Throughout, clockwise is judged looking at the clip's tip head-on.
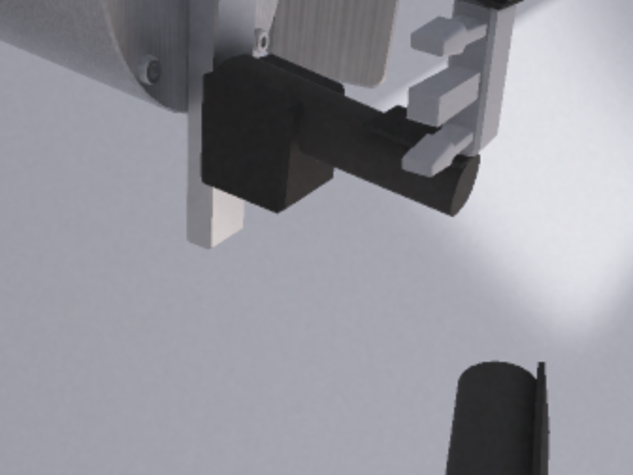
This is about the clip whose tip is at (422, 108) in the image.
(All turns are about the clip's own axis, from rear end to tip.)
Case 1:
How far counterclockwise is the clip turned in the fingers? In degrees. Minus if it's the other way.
7
